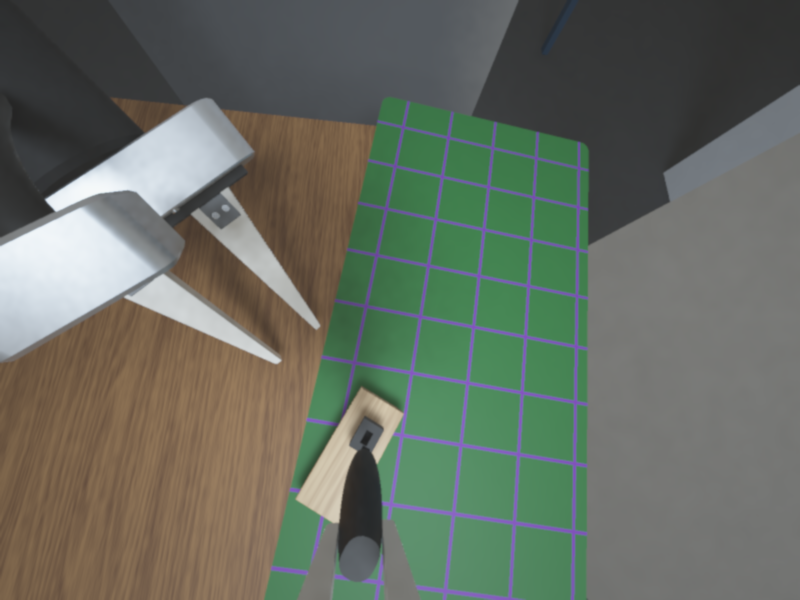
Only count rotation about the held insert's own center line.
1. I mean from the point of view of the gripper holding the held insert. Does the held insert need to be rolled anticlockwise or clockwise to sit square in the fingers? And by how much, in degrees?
Anticlockwise, 27.6 deg
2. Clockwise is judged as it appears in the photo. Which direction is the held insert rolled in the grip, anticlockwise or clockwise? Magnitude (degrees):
Clockwise, 27.6 deg
